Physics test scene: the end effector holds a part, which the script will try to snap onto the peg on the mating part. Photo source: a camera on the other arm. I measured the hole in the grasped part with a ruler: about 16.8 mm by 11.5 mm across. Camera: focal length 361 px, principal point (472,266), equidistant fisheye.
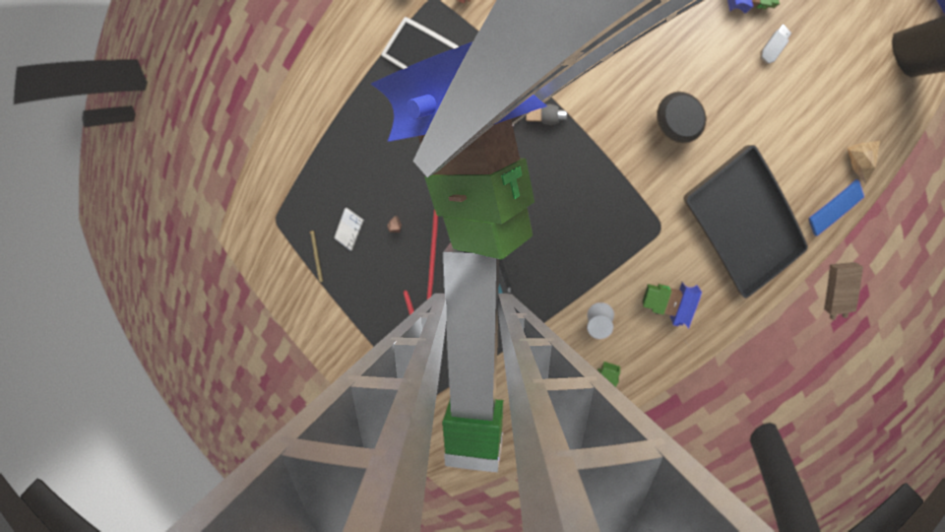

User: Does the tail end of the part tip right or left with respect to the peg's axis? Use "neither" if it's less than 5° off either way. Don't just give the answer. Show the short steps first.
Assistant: Leading end at (492,242)
50 mm back along its center line: (447,70)
If it were straight, that would be at (491,68)
The difference has a component of 43.9 px left
At about 3.81 px/mm, that's 43.9 / 3.81 = 11.5 mm
Its tail end leans asin(11.5 / 50) = 13° that way, so its leading end points right
=> Left
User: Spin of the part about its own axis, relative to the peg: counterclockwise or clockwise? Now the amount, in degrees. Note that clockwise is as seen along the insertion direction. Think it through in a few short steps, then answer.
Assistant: Across its leading end, its midline runs from (474,254) to (507,231)
Matched to the peg, that would run from (489,254) to (494,231)
So it's rolled about 36° clockwise
=> Clockwise, 36°
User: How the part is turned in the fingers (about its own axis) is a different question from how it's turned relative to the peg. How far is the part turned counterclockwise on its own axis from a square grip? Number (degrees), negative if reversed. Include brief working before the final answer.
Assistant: Across its leading end, its midline runs from (474,254) to (507,231)
Square in the fingers, that would run from (479,255) to (503,231)
So it's rolled about 13° clockwise
=> -13
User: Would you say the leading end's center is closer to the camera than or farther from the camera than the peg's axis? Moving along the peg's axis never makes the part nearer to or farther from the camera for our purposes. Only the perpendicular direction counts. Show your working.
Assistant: Leading end at (492,242), peg at (472,247)
Gap along the axis ≈ 2.6 mm
Pushed straight on, it lands at (491,250)
Its miss has a component of 2.9 px closer to the camera
Scale that way ≈ 1.01 px/mm
Offset = 2.9 / 1.01 = 2.9 mm
=> Closer
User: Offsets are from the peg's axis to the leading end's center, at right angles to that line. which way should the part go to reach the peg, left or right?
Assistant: left
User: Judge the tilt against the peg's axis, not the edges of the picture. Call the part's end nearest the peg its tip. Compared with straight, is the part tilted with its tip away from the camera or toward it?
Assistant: It's tilted with its tip away from the camera.
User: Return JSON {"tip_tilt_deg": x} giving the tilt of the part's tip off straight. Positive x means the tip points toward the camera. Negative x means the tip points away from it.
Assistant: {"tip_tilt_deg": -9}
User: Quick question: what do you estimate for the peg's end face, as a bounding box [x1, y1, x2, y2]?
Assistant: [443, 242, 499, 254]
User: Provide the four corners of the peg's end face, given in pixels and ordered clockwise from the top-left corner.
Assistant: (450,242), (499,244), (496,254), (443,252)
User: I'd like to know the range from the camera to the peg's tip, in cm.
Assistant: 10.9 cm
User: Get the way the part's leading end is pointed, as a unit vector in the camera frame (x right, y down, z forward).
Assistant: [0.24, 0.85, 0.46]
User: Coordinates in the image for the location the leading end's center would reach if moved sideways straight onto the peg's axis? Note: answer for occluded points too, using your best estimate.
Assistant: (472,239)
